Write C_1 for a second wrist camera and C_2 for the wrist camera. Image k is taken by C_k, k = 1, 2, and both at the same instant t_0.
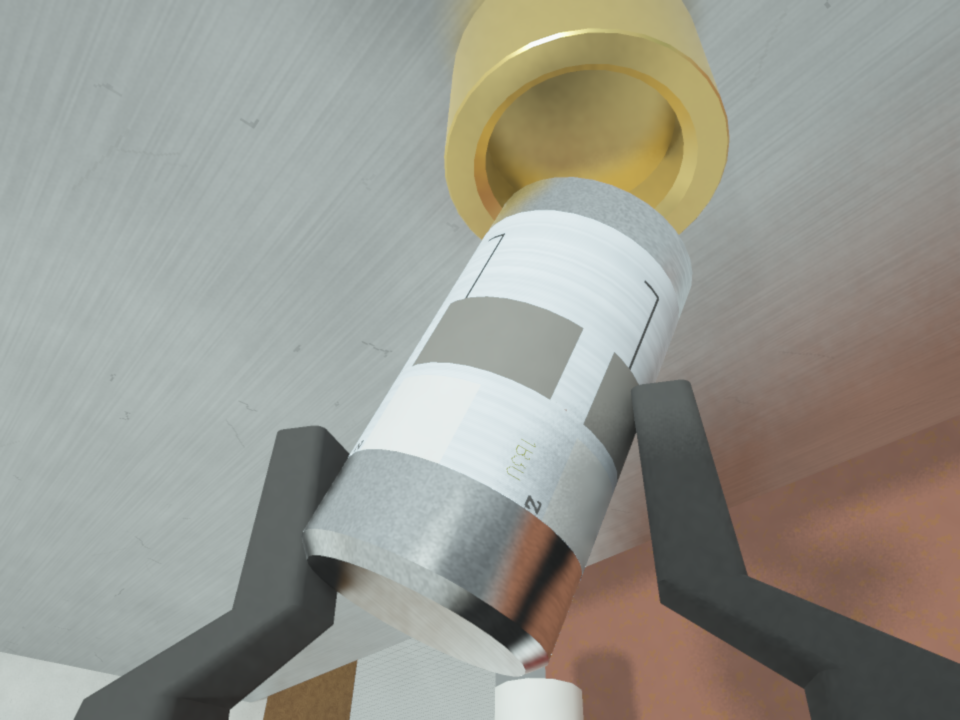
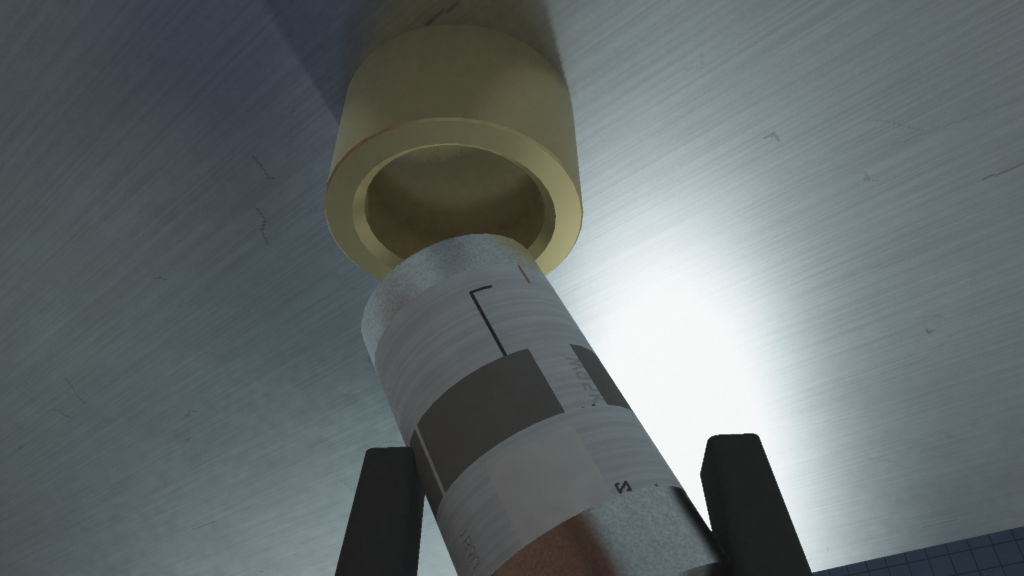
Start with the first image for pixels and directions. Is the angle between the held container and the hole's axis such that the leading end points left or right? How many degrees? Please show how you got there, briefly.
Leading end at (594, 251)
50 mm back along its center line: (458, 526)
If it were straight, that would be at (628, 545)
The difference has a component of 170.2 px left
At about 8.37 px/mm, that's 170.2 / 8.37 = 20.3 mm
Its back end leans asin(20.3 / 50) = 24° that way, so its leading end points right
Final answer: 24° right
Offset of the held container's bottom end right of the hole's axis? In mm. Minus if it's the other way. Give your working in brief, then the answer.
Leading end at (594, 251), hole at (583, 170)
Gap along the axis ≈ 19.5 mm
Pushed straight in, it lands at (585, 177)
Its miss has a component of 1.0 px right
Scale that way ≈ 5.75 px/mm
Offset = 1.0 / 5.75 = 0.2 mm
Final answer: 0.2
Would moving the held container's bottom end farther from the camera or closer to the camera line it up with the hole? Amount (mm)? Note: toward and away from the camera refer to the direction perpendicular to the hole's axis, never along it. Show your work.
The first image: leading end at (594, 251), hole at (583, 170)
The second image: leading end at (448, 297), hole at (454, 222)
Let g be the gap along the axis, d the offset away from the first image's camera, and s the offset to the right in the first image
s ≈ 0.2 mm
In the first image it looks 12.7 mm out along the axis: 0.58 g + 0.81 d = 12.7
In the second image it looks 13.0 mm out along the axis: 0.72 g - 0.69 d + 0.09 s = 13.0
Solving: g = 19.6 mm, d = 1.6 mm
Final answer: 1.6 mm closer
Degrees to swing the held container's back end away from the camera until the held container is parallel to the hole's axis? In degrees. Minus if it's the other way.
-1
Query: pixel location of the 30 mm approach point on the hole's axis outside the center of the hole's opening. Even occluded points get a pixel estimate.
(597, 290)
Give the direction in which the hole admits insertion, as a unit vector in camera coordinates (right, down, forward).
[0.03, -0.77, 0.64]
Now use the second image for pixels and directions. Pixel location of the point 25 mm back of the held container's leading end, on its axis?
(507, 411)
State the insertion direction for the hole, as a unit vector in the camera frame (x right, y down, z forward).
[-0.01, -0.78, 0.63]
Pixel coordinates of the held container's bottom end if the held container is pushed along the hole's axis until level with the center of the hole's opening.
(453, 216)
